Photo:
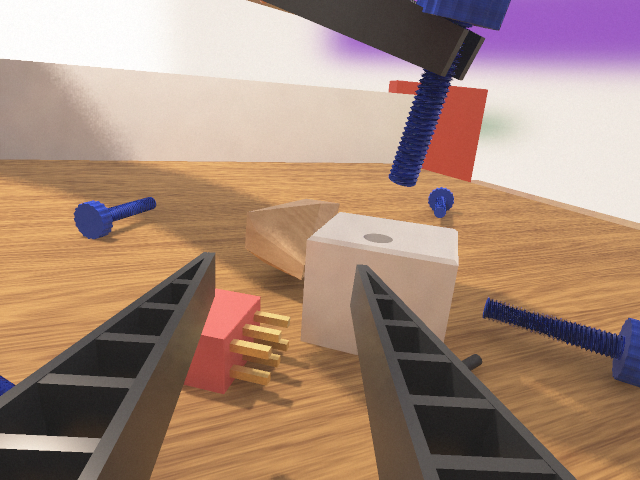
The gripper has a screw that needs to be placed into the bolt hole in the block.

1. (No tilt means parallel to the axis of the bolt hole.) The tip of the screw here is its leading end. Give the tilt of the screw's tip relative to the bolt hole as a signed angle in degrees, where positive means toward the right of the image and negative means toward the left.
-10.2°
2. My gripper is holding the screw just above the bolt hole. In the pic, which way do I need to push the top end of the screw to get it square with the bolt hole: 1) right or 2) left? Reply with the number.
2
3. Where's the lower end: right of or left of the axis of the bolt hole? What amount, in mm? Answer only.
Right, 7 mm
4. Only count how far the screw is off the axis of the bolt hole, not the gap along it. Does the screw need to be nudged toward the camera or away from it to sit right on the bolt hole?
Away from it
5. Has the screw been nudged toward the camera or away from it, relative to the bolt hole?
Toward it
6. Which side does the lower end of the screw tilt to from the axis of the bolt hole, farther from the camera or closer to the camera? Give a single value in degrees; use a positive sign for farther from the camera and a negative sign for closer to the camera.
10.3
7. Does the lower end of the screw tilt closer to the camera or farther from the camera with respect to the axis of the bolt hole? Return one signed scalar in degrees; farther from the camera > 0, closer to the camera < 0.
10.3
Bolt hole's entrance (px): (378, 238)
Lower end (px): (401, 181)
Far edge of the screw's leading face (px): (402, 176)
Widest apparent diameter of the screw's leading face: 28 px
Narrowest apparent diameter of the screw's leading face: 9 px
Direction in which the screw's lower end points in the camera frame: [-0.20, 0.84, 0.50]
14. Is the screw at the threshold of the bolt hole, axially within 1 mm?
No
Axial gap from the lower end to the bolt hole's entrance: 29 mm
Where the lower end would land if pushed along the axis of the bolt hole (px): (393, 246)
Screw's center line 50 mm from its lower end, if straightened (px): (419, 47)
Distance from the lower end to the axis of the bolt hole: 12 mm
